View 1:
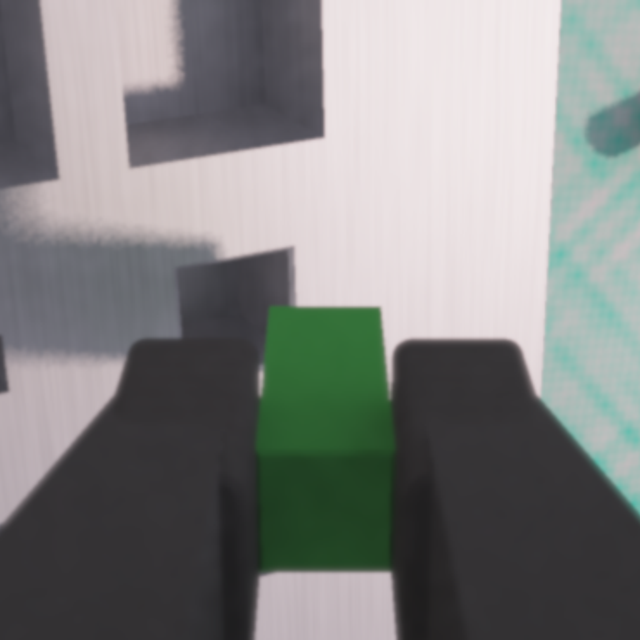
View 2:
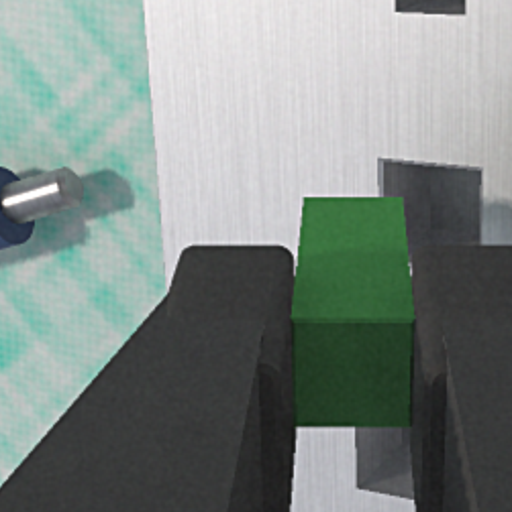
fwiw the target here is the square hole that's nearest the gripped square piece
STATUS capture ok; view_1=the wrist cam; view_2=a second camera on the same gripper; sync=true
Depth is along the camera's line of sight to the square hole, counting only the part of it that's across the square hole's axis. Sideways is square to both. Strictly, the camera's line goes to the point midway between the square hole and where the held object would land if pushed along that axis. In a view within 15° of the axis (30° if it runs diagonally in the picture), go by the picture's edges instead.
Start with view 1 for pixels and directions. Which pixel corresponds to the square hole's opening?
(238, 317)
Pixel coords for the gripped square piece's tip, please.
(325, 357)
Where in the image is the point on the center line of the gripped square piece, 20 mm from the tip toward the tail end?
(325, 449)
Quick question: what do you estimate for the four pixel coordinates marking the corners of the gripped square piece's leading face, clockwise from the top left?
(269, 305), (381, 305), (379, 408), (271, 408)
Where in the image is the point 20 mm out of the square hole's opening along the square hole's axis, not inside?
(330, 397)
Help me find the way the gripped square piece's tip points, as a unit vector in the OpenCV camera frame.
[0.00, -0.44, 0.90]
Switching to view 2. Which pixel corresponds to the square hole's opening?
(429, 217)
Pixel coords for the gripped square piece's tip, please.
(352, 242)
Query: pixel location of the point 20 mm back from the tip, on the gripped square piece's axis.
(352, 320)
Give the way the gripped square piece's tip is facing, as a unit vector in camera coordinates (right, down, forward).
[0.00, -0.44, 0.90]
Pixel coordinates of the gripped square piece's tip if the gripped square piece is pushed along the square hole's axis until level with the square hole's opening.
(400, 211)
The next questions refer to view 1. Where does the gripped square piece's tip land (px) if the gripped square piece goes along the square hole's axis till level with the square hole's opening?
(272, 313)
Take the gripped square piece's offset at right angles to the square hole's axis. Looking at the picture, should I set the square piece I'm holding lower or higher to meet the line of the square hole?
lower
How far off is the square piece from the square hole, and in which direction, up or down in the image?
2.3 mm up
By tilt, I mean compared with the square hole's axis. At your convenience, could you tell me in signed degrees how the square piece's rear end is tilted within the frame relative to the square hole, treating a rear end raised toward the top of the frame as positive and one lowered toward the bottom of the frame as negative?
-16°
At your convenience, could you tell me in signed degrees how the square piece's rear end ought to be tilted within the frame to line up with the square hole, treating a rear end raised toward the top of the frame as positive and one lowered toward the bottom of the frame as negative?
+16°
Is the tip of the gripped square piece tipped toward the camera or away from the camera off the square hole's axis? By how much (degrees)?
20° away
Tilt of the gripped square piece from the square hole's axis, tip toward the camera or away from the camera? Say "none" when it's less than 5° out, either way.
away
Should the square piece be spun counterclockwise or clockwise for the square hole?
Counterclockwise
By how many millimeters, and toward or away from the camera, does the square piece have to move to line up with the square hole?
2.6 mm toward the camera.
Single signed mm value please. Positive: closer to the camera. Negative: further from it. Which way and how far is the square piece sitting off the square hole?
-2.6
